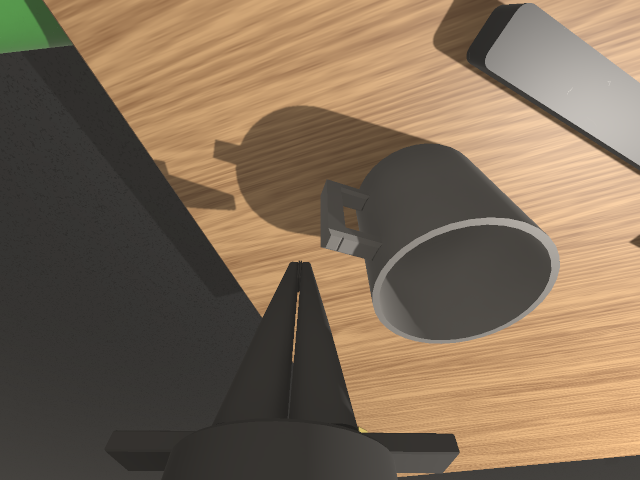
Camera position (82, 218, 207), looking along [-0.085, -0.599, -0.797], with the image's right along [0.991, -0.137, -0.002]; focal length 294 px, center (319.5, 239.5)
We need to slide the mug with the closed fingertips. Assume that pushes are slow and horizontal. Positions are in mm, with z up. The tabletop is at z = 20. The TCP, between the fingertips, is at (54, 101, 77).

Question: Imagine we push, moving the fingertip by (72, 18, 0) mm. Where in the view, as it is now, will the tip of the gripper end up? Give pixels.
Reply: (426, 230)

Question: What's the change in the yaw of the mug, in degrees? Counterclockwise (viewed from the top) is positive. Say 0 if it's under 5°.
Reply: -22

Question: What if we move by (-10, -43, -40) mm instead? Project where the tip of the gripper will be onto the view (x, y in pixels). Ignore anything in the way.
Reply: (300, 275)

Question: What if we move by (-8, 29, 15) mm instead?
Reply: (272, 248)

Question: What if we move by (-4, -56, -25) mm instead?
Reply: (309, 299)

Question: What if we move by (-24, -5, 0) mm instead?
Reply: (263, 278)

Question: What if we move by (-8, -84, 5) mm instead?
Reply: (309, 355)

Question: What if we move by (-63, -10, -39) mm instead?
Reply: (222, 250)

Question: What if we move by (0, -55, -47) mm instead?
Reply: (315, 278)

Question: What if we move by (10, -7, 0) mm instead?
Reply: (318, 274)
